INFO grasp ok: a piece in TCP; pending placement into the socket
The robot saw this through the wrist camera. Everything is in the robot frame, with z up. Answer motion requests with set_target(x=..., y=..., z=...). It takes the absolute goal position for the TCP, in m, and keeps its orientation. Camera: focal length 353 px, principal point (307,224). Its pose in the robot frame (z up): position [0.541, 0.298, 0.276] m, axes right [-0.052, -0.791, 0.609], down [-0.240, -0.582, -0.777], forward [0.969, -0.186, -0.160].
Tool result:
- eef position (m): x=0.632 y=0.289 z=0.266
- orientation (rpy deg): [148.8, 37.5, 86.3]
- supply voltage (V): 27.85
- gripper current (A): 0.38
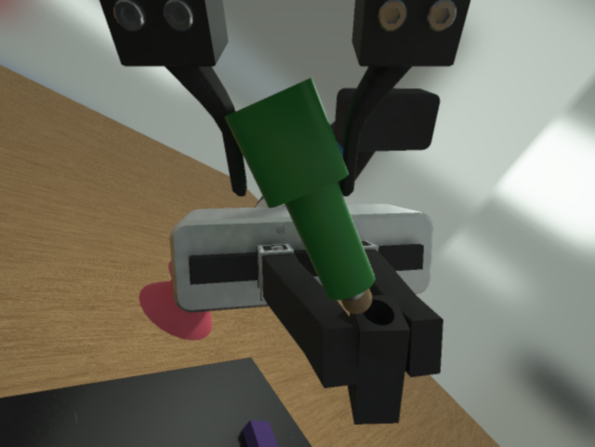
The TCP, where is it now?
x=0.632 y=0.289 z=0.266
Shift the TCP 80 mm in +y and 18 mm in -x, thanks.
set_target(x=0.614, y=0.369, z=0.266)
